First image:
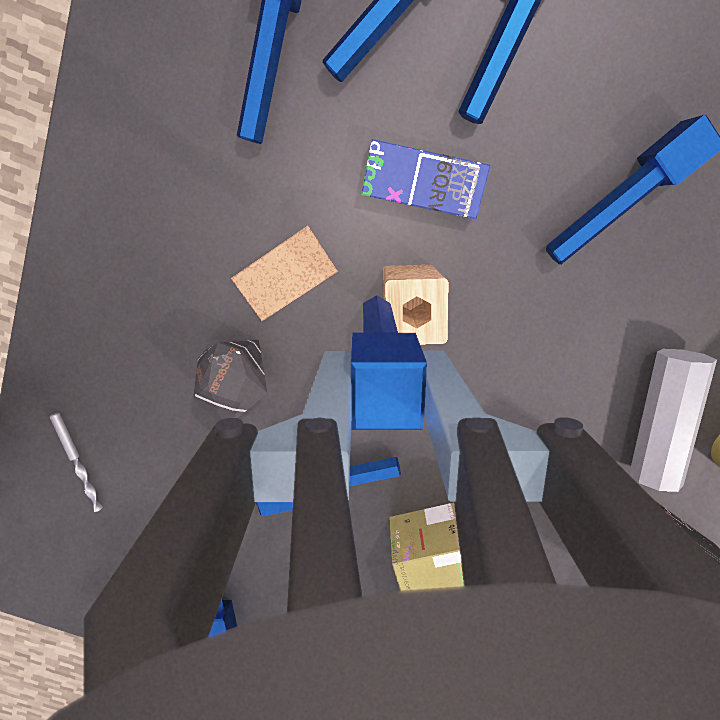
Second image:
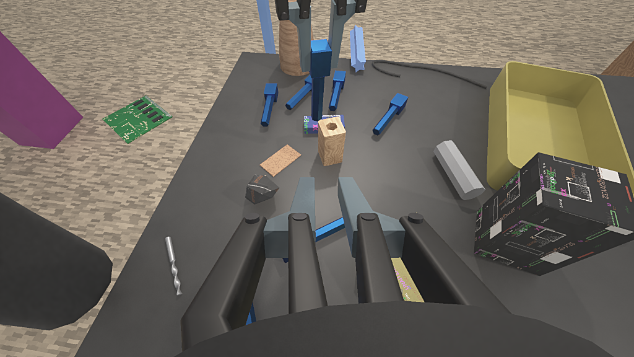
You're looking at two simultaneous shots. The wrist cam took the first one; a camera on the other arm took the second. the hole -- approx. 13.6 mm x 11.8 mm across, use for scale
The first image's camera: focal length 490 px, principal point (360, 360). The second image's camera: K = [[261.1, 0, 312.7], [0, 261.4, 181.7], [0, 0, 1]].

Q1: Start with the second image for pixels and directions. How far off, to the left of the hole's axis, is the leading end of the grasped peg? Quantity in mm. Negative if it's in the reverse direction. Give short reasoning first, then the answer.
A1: Tip at (316, 118), hole at (331, 126)
Gap along the axis ≈ 12.9 mm
Pushed straight in, it lands at (316, 126)
Its miss has a component of 15.1 px to the left
Scale that way ≈ 0.89 px/mm
Offset = 15.1 / 0.89 = 17.0 mm
Answer: 17.0
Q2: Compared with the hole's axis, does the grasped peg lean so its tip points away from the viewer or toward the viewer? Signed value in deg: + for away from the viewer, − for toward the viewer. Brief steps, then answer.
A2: If it were straight, the grasped peg would be seen about 48° from end-on
It's seen about 46° from end-on
Its back end leans 48 - 46 = 2° toward the viewer, so its tip points away from the viewer
Answer: 2
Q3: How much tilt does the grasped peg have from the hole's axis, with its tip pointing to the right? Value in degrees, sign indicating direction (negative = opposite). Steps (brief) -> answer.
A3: Tip at (316, 118)
50 mm back along its center line: (318, 78)
If it were straight, that would be at (316, 76)
The difference has a component of 2.1 px to the right
At about 1.08 px/mm, that's 2.1 / 1.08 = 1.9 mm
Its back end leans asin(1.9 / 50) = 2° that way, so its tip points to the left
Answer: -2
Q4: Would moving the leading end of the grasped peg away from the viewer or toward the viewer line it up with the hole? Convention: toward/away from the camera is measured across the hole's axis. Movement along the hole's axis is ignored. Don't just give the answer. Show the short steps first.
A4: The second image: tip at (316, 118), hole at (331, 126)
The first image: tip at (376, 310), hole at (416, 312)
Let g be the gap along the axis, d the offset away from the second image's camera, and s the offset to the right in the second image
s ≈ -16.9 mm
In the second image it looks 8.2 mm out along the axis: 0.73 g + 0.69 d + 0.03 s = 8.2
In the first image it looks -6.8 mm out along the axis: 0.22 g - 0.75 d + 0.62 s = -6.8
Solving: g = 13.0 mm, d = -1.1 mm
Answer: Away
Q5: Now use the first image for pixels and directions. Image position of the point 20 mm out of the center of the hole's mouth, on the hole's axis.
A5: (421, 323)
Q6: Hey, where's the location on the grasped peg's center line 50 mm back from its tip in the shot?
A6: (382, 353)
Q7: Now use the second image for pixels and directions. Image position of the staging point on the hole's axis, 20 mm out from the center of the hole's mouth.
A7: (332, 112)
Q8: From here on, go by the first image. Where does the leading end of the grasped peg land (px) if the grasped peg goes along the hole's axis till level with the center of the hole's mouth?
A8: (376, 304)
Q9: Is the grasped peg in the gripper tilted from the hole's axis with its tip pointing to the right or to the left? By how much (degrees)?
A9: Left, 2°
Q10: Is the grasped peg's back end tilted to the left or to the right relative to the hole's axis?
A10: Right
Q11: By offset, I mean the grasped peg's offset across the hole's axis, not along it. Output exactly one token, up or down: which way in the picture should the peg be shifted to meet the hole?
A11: down
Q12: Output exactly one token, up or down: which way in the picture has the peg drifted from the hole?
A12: up
